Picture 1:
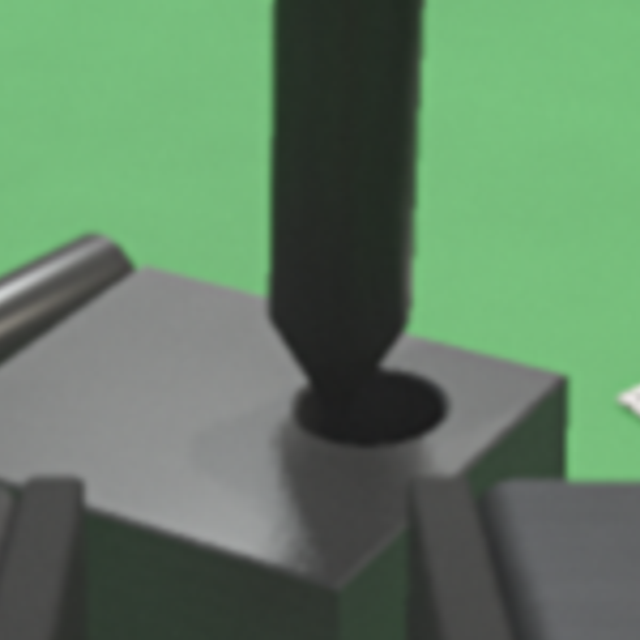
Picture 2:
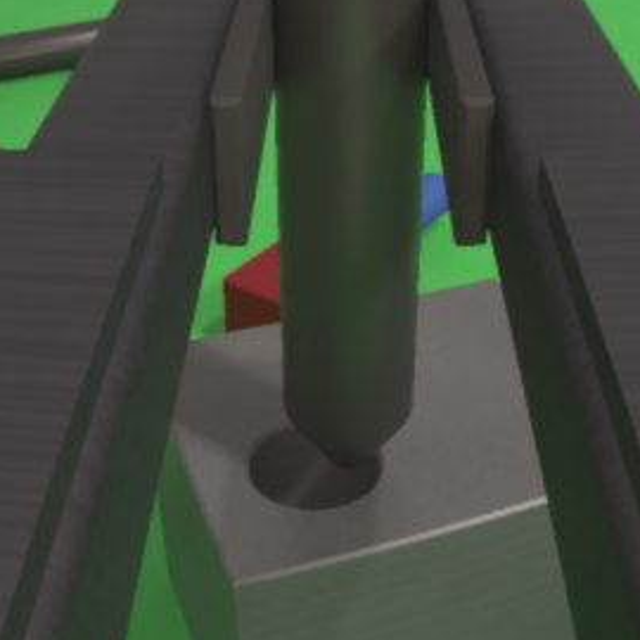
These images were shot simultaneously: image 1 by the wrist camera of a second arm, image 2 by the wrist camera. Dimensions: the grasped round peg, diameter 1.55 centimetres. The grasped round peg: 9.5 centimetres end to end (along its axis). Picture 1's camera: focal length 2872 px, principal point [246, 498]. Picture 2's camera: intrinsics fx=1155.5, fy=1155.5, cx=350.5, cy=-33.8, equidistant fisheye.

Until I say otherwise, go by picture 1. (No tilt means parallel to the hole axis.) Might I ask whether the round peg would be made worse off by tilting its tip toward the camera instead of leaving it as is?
Yes
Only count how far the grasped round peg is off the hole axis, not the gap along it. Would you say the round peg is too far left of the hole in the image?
Yes
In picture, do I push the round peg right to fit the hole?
Yes
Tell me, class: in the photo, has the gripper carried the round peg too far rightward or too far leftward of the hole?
It has carried it too far leftward.
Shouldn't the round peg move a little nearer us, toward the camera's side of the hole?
Yes
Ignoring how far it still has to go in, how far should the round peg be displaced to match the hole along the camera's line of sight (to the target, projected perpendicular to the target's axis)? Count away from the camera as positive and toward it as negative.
-2.6 mm
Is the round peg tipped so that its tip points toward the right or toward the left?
Its tip points toward the left.
